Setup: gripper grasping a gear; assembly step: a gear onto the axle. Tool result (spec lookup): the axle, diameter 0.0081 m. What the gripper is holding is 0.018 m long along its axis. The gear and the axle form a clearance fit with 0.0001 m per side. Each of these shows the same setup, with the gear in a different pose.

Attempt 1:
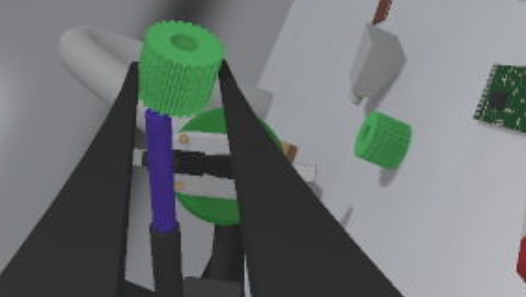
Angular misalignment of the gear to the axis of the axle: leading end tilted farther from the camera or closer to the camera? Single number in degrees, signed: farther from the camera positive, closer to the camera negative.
10

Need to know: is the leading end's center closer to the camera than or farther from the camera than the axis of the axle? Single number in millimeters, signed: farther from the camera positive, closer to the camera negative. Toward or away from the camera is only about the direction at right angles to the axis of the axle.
-0.8
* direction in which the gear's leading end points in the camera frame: [-0.23, 0.82, 0.52]

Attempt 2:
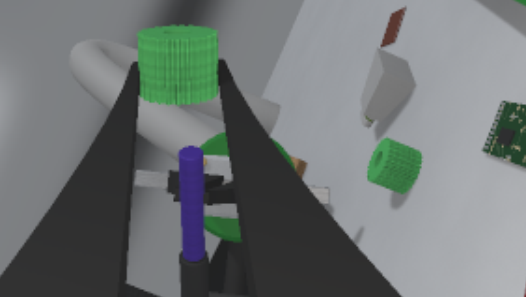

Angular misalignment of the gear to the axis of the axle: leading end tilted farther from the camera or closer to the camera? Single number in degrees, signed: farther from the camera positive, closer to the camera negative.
-13

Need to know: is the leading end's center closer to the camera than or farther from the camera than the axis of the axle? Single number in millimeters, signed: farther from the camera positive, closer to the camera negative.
-7.1
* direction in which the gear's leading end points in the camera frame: [0.01, 0.98, 0.19]

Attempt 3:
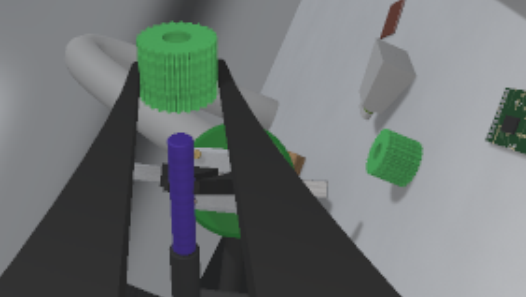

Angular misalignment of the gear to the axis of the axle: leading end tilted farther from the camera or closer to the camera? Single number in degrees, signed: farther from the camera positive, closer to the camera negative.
0

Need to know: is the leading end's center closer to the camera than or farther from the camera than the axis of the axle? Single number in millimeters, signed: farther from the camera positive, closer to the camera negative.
0.0
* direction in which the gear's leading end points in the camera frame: [0.02, 0.92, 0.40]
